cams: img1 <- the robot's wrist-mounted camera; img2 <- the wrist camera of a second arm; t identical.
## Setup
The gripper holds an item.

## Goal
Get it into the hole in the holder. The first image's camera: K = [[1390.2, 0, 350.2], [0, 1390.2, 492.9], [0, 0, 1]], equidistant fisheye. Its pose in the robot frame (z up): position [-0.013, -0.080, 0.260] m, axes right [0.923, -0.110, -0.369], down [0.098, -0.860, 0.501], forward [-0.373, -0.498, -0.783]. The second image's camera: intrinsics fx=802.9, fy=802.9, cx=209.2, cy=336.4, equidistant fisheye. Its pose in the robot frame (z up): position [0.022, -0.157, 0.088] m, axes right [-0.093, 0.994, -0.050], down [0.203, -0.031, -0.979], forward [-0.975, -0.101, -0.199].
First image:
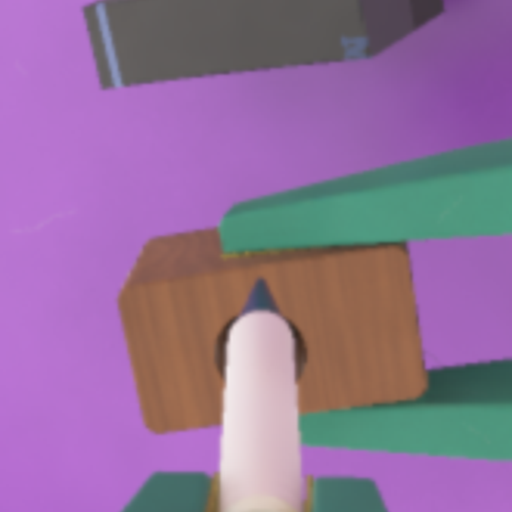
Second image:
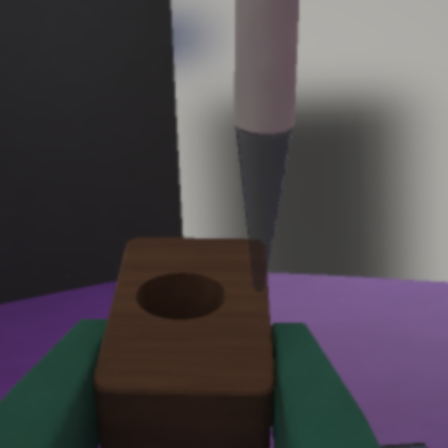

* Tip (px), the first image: (260, 282)
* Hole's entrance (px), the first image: (260, 354)
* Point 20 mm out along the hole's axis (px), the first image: (253, 396)
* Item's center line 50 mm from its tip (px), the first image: (260, 387)
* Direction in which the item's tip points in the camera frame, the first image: [-0.06, -0.42, 0.90]
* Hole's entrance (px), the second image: (180, 295)
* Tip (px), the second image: (258, 289)
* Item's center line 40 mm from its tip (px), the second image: (265, 67)
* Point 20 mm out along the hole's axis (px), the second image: (179, 192)
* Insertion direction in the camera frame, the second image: [0.00, 0.83, 0.56]
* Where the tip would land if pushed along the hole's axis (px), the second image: (257, 304)
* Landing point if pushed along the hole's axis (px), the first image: (262, 277)
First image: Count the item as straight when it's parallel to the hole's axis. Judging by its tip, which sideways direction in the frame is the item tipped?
Left
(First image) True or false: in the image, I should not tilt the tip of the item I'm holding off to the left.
True
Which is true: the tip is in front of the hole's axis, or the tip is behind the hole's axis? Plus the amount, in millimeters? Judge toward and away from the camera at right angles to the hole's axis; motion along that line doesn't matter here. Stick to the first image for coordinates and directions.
In front, 14 mm
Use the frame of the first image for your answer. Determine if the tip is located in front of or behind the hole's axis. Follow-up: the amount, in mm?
In front, 14 mm
